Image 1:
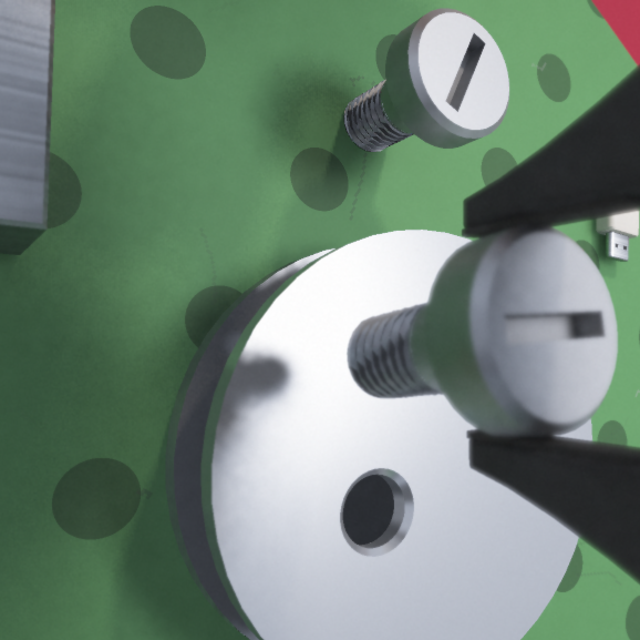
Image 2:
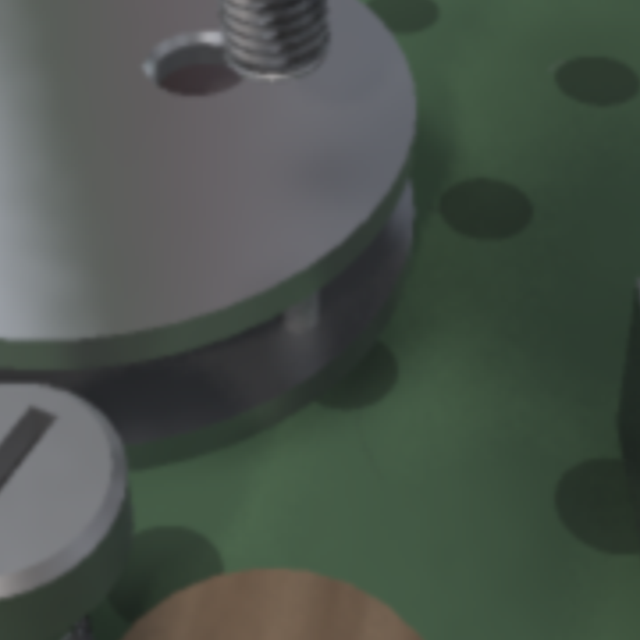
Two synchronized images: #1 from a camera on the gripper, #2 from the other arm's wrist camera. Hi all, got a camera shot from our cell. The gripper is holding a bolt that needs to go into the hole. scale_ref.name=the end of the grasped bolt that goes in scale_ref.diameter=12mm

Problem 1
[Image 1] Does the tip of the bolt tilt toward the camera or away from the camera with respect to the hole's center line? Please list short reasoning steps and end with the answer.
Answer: Tip at [380, 357]
30 mm back along its center line: [535, 330]
If it were straight, that would be at [529, 347]
The difference has a component of 5.9 px away from the camera
At about 6.77 px/mm, that's 5.9 / 6.77 = 0.9 mm
Its rear end leans asin(0.9 / 30) = 2° that way, so its tip points toward the camera
So: toward
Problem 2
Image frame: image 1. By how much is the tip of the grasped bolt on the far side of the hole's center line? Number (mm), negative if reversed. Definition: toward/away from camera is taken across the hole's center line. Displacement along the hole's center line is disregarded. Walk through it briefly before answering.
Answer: Image 1: tip at [380, 357], hole at [378, 511]
Image 2: tip at [277, 49], hole at [199, 62]
Let g be the gap along the axis, d the offset away from image 1's camera, and s the offset downward in image 1
s ≈ -23.2 mm
In image 1 it looks -5.2 mm out along the axis: 0.55 g + 0.83 d + 0.14 s = -5.2
In image 2 it looks 0.7 mm out along the axis: 0.81 g + 0.16 d + 0.56 s = 0.7
Solving: g = 20.0 mm, d = -15.6 mm
So: -15.6
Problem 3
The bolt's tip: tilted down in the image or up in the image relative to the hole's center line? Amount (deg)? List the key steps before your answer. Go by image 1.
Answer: Tip at [380, 357]
30 mm back along its center line: [535, 330]
If it were straight, that would be at [529, 347]
The difference has a component of 19.0 px up in the image
At about 9.08 px/mm, that's 19.0 / 9.08 = 2.1 mm
Its rear end leans asin(2.1 / 30) = 4° that way, so its tip points down in the image
So: down, 4°
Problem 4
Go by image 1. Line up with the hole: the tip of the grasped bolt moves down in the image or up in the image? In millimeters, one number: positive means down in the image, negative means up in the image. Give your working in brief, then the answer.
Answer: Tip at [380, 357], hole at [378, 511]
Gap along the axis ≈ 19.9 mm
Pushed straight in, it lands at [314, 361]
Its miss has a component of 142.8 px up in the image
Scale that way ≈ 6.15 px/mm
Offset = 142.8 / 6.15 = 23.2 mm
So: 23.2
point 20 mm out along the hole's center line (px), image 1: [450, 529]
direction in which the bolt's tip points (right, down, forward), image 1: [-0.67, 0.13, 0.73]
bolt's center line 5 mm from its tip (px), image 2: [273, 13]
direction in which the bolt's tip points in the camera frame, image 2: [0.09, 0.78, 0.62]
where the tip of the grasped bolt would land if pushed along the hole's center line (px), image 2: [283, 187]
